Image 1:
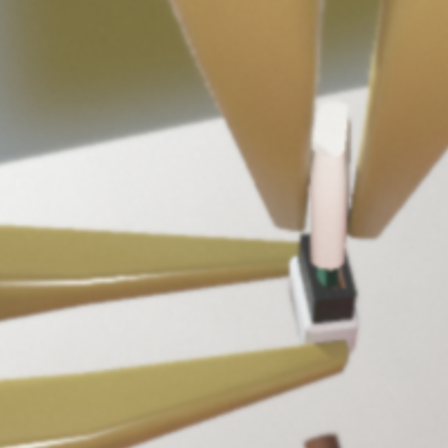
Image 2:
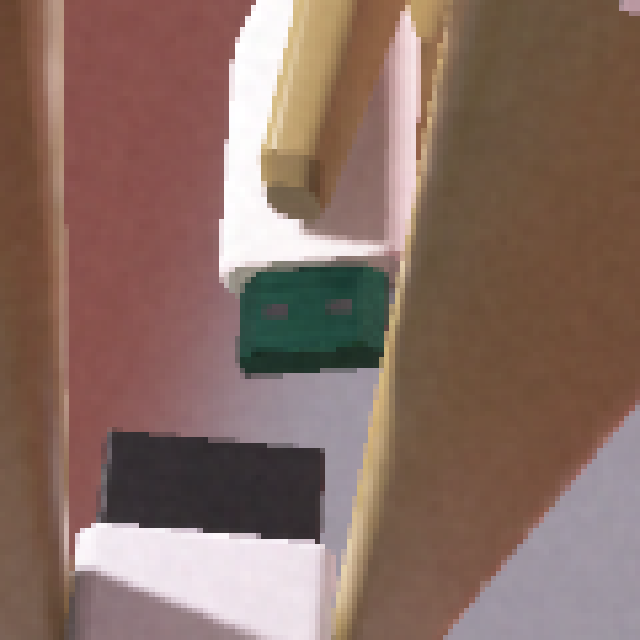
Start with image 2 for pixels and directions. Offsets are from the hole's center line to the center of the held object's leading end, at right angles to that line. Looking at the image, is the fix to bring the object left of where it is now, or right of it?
The fix is to bring it left.
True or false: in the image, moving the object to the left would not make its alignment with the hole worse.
True
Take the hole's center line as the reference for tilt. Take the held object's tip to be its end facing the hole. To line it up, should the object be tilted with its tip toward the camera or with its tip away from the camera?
Tilt it 4° with its tip toward the camera.
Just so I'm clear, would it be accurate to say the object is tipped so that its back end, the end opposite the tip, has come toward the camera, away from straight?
Yes
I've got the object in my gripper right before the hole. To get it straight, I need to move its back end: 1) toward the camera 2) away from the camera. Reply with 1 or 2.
2
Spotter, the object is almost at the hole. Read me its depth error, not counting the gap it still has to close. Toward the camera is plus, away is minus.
+2 mm
